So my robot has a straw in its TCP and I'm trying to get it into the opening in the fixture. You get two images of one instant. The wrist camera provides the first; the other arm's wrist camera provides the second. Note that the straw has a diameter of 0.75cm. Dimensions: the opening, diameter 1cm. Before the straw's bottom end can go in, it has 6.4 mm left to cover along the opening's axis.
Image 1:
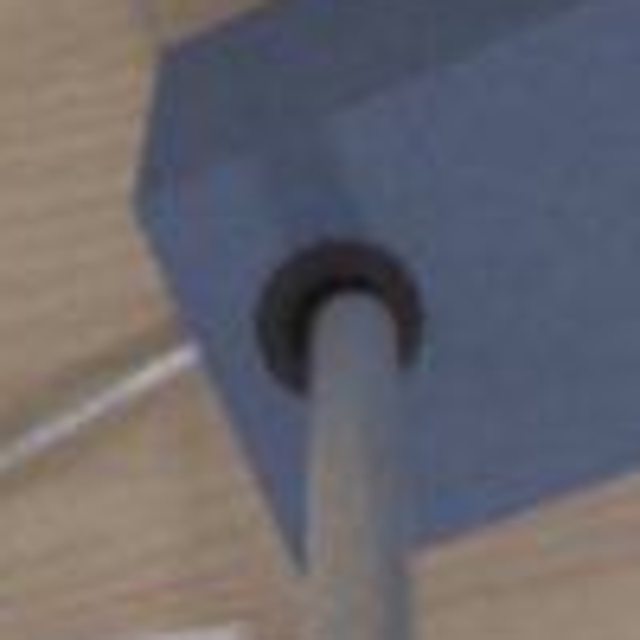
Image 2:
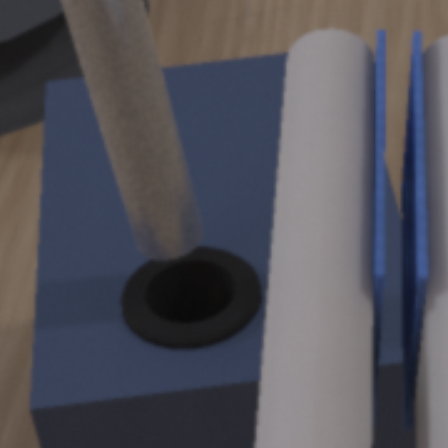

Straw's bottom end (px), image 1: (353, 335)
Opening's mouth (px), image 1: (339, 327)
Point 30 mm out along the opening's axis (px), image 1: (338, 477)
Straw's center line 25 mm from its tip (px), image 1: (356, 430)
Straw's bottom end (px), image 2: (170, 237)
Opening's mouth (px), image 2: (190, 291)
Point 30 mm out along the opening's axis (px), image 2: (155, 64)
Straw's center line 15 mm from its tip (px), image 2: (138, 124)
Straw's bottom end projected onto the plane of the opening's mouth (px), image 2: (177, 280)
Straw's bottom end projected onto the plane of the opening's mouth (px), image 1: (353, 306)
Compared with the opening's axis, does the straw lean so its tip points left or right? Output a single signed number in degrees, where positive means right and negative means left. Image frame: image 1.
0
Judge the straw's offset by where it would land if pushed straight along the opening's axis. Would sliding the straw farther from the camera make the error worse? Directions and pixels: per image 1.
No
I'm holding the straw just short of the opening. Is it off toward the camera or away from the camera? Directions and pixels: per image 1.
It's off toward the camera.
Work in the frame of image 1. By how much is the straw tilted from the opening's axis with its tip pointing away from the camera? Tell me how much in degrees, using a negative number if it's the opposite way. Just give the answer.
6
